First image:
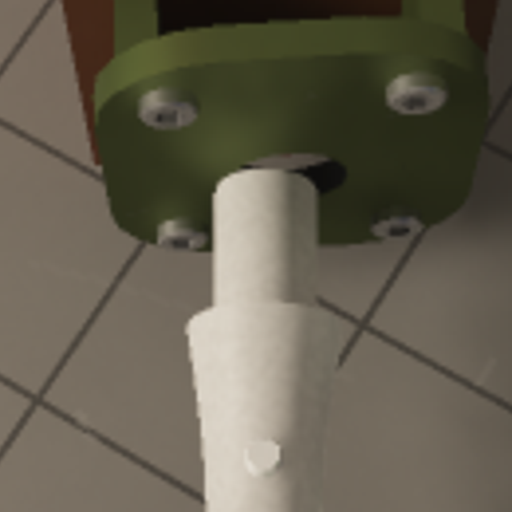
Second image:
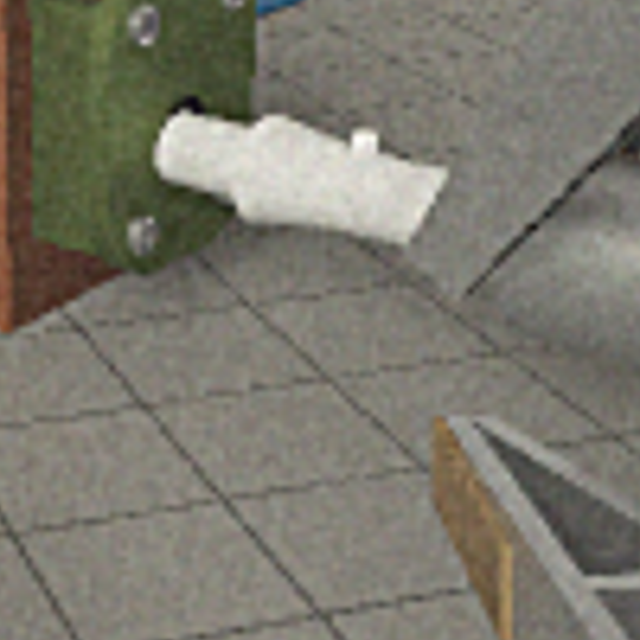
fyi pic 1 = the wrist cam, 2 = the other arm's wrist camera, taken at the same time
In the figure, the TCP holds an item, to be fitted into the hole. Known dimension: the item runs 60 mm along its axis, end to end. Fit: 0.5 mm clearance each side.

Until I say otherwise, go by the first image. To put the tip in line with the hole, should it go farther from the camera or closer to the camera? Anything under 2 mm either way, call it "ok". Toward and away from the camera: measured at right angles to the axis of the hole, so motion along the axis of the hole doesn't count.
ok

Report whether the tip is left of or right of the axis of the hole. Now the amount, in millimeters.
Left, 2 mm

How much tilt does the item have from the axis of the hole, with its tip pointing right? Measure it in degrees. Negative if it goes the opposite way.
4

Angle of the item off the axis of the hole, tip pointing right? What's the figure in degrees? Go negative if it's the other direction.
4

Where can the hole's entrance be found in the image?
(289, 178)

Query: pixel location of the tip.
(266, 188)

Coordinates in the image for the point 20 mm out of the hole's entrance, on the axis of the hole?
(306, 429)

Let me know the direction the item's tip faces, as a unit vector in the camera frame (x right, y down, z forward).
[0.03, -0.94, 0.34]

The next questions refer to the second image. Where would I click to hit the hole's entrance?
(184, 134)

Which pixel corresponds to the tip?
(177, 147)

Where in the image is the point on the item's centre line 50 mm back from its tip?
(621, 258)

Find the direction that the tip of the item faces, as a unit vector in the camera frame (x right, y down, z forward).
[-0.72, -0.19, 0.67]

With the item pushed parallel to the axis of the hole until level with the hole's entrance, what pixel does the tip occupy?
(174, 146)

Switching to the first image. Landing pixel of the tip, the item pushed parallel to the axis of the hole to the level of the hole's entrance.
(265, 184)

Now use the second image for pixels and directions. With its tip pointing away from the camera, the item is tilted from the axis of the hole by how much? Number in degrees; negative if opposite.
3

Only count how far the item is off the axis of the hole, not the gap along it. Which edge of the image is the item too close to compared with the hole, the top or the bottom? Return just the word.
bottom
